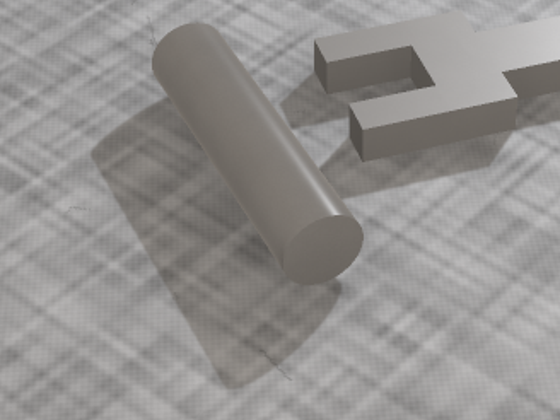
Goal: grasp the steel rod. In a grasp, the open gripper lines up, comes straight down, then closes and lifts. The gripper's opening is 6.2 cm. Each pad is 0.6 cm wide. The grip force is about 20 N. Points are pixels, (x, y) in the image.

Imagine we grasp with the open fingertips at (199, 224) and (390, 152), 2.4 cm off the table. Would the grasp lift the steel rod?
No.
